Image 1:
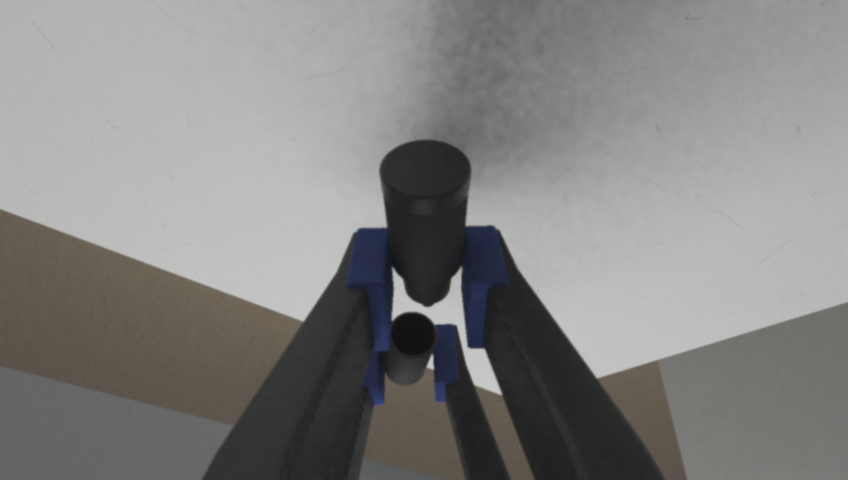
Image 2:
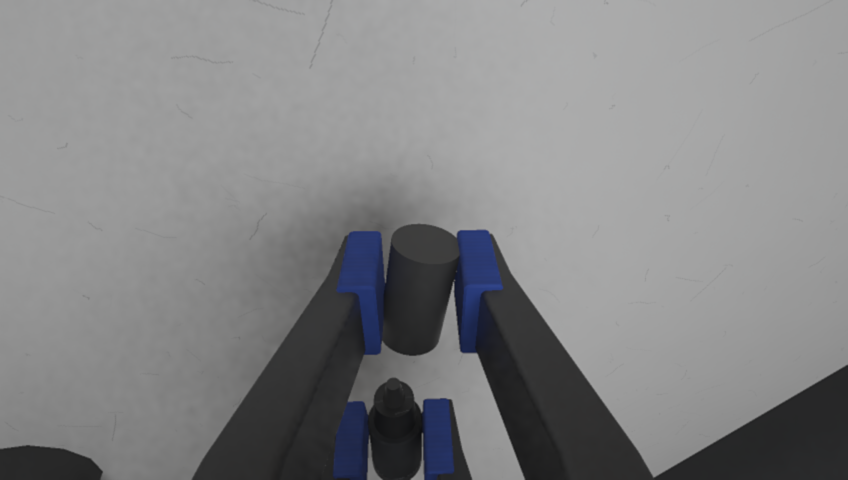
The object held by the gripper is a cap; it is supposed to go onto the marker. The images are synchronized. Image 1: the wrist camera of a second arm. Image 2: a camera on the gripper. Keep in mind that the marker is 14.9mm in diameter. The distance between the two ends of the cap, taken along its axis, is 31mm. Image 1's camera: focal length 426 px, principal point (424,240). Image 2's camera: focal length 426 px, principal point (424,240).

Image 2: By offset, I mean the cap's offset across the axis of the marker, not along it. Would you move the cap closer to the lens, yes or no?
Yes

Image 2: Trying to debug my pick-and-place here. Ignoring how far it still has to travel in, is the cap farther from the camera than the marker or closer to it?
Farther

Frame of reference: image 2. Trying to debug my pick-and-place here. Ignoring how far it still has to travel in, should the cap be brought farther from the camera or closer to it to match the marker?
Closer

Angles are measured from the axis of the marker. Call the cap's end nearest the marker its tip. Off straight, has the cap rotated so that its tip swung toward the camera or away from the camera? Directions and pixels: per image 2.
Toward the camera

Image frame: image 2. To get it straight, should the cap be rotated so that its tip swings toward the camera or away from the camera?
Away from the camera

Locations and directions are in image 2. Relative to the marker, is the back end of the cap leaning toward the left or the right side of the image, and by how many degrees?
Toward the right side, 8 degrees

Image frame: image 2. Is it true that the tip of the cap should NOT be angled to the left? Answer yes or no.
yes

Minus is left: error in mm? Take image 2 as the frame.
5 mm
